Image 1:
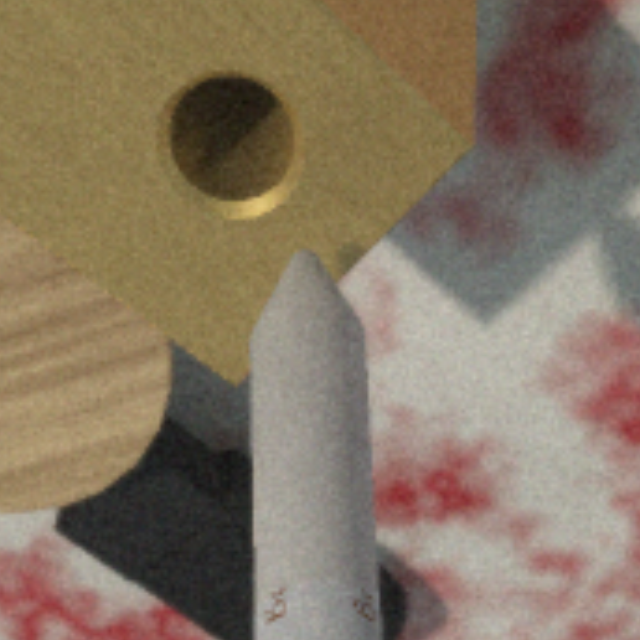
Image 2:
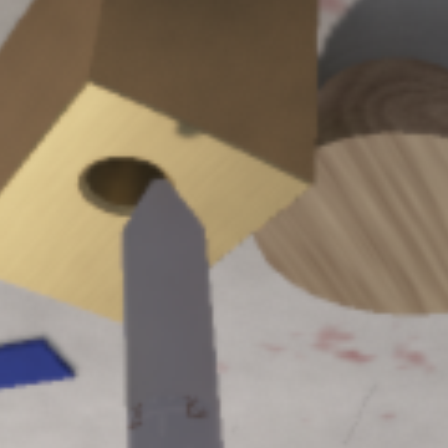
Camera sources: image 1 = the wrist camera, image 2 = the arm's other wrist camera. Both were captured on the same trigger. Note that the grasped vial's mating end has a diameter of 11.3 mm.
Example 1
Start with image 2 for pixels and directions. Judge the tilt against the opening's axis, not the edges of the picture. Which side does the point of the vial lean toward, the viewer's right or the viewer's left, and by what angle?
The viewer's left, 7°

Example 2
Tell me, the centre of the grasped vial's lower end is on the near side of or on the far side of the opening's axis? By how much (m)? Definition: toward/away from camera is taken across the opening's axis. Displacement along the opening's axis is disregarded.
0.0093 m to the near side

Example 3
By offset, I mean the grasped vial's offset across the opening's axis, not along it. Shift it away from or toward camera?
Away

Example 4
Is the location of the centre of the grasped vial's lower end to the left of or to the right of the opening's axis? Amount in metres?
0.0048 m right

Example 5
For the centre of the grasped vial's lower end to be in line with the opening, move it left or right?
Left

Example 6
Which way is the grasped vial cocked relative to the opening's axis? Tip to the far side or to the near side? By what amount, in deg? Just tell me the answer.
7° to the far side

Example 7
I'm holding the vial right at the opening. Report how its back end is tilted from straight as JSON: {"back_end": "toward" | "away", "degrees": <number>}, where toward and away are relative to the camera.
{"back_end": "toward", "degrees": 7}
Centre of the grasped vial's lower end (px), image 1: (304, 261)
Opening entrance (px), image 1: (230, 148)
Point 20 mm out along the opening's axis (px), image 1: (211, 285)
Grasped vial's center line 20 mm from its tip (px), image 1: (310, 425)
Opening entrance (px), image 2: (126, 187)
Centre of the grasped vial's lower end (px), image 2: (160, 185)
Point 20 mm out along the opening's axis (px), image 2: (111, 294)
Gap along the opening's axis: 0.0065 m
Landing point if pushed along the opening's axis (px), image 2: (164, 152)
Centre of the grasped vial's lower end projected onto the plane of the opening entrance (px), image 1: (309, 219)

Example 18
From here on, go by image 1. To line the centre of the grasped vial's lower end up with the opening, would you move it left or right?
Left

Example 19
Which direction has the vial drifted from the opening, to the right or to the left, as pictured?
It has drifted to the right.

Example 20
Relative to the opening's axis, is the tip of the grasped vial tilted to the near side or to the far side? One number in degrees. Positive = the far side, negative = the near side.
-8

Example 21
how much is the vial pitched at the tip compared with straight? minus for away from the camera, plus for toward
+8°
